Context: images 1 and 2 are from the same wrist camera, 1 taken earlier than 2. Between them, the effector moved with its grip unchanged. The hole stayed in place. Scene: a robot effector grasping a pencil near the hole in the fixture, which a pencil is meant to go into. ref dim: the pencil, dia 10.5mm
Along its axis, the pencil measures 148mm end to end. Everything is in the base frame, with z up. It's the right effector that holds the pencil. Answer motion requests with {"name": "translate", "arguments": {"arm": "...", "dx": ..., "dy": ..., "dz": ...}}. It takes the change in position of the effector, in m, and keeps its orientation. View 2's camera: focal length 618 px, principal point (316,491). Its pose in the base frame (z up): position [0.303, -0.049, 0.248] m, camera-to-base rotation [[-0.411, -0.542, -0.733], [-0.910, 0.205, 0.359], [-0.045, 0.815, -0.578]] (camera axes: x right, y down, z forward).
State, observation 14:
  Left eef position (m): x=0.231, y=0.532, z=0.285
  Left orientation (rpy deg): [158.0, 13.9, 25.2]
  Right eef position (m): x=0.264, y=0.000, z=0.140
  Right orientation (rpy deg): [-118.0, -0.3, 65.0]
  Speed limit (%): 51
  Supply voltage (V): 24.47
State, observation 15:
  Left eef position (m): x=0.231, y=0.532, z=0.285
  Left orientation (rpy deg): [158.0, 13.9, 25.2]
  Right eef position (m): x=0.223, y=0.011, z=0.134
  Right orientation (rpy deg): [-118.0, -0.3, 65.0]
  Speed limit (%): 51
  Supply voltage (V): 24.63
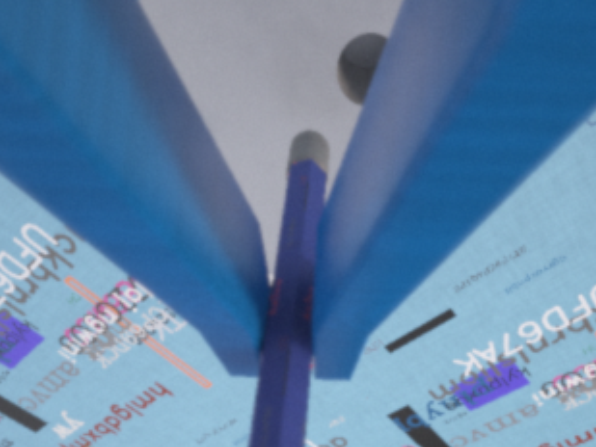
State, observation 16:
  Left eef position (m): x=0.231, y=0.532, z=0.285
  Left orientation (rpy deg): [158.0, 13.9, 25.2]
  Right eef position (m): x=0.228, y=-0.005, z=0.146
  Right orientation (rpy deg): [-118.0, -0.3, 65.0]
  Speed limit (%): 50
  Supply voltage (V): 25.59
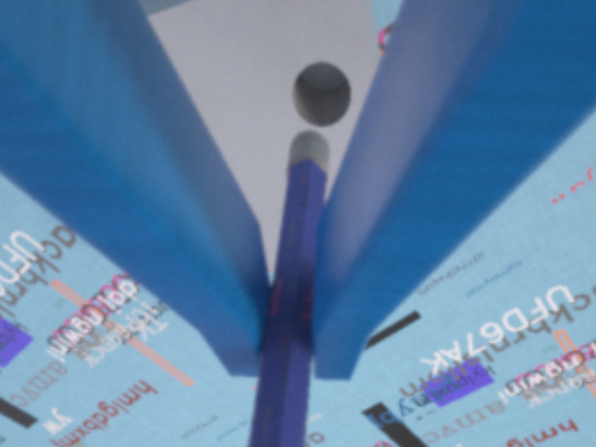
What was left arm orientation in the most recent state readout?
[158.0, 13.9, 25.2]
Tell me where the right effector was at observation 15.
x=0.223, y=0.011, z=0.134
